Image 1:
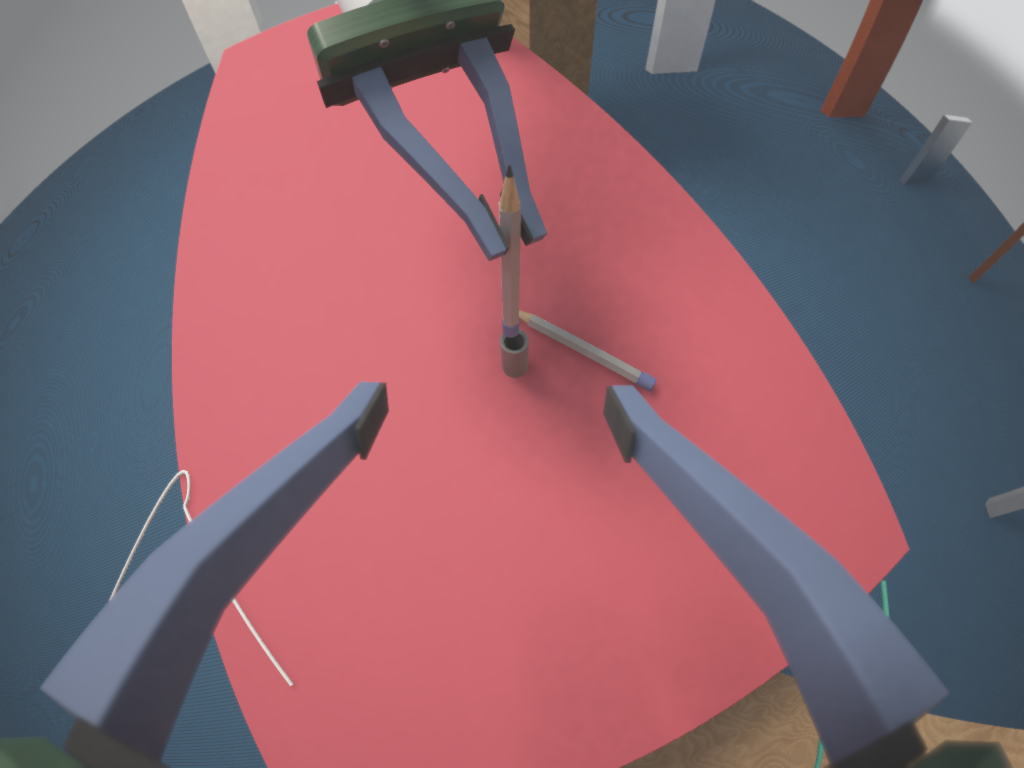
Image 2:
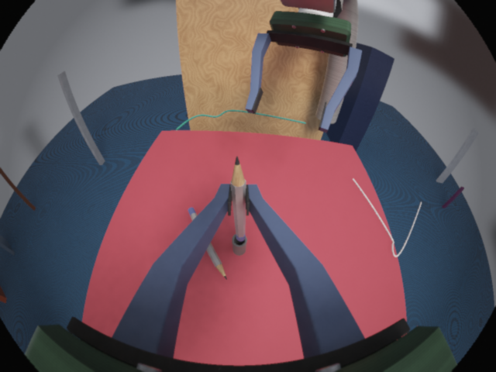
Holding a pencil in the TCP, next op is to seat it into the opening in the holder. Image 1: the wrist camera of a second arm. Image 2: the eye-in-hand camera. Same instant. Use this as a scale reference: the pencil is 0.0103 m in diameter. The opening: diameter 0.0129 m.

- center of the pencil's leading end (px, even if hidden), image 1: (510, 331)
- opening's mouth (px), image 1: (514, 340)
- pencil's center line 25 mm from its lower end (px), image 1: (510, 307)
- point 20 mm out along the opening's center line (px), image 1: (513, 324)
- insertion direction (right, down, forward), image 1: [0.02, 0.39, 0.92]
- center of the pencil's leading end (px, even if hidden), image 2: (240, 237)
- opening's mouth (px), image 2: (239, 239)
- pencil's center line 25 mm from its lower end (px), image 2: (240, 228)
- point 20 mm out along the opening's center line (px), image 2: (239, 233)
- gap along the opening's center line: 11 mm
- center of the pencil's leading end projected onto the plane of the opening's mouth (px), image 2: (240, 240)
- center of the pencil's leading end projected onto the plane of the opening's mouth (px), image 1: (511, 339)
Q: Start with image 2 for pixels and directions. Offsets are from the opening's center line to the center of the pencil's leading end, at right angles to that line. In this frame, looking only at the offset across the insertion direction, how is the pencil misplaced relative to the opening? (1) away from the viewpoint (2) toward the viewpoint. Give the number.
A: 2
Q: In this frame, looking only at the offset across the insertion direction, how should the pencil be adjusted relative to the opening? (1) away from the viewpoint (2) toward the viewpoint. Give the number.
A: 1
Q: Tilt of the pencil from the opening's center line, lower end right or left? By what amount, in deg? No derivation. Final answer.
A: 2° right
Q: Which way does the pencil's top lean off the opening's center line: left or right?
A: left
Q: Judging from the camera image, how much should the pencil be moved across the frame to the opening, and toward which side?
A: 1 mm toward the left
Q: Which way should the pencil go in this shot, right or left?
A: It should go left.
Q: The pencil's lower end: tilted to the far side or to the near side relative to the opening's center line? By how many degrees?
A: 1° to the far side
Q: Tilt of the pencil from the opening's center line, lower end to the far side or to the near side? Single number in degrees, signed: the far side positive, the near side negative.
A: 1
